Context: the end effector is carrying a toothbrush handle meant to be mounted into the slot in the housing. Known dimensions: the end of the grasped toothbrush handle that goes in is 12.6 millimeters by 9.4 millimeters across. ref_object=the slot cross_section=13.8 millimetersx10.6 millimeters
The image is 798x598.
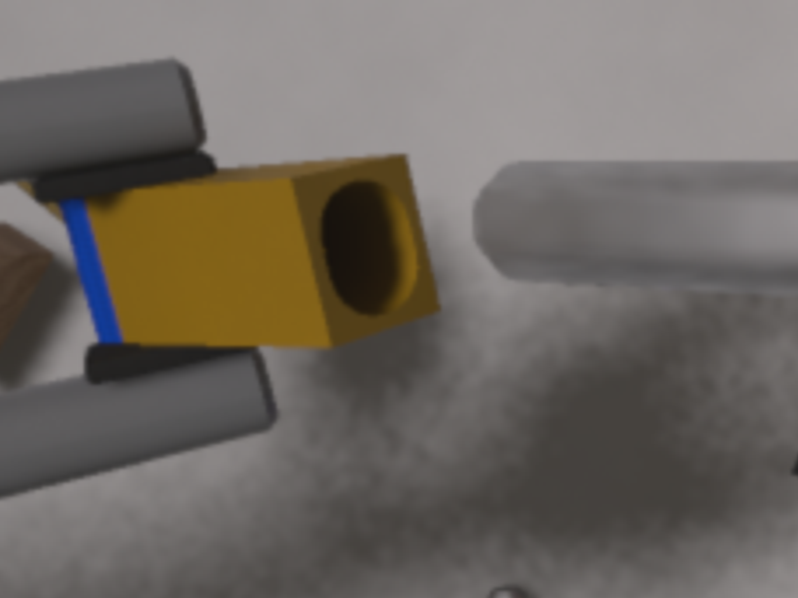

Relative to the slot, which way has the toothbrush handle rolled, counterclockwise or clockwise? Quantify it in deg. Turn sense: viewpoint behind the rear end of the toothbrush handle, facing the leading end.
14° clockwise

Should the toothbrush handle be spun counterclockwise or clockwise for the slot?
Counterclockwise

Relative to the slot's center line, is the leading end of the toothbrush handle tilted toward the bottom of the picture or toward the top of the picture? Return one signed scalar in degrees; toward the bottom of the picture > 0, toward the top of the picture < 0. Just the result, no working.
-3

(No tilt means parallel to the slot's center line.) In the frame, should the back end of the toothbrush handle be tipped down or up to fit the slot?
up

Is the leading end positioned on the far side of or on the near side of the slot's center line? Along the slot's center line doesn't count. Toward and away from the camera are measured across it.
Far side

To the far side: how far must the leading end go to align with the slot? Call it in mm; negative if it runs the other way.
-12

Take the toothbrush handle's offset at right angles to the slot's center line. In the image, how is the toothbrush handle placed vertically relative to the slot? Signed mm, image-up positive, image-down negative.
+2 mm

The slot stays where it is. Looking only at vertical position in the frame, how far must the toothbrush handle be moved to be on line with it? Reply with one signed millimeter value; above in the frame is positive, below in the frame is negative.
-2 mm

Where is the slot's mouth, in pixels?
(370, 248)

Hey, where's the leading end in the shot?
(493, 220)

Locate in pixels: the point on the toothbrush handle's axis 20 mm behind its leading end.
(637, 224)

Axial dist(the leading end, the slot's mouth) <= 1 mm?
No

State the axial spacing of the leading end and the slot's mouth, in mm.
4

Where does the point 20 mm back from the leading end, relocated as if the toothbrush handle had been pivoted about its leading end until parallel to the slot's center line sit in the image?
(635, 214)

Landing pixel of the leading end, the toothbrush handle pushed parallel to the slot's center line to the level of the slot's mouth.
(465, 222)

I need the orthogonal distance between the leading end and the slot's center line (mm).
12
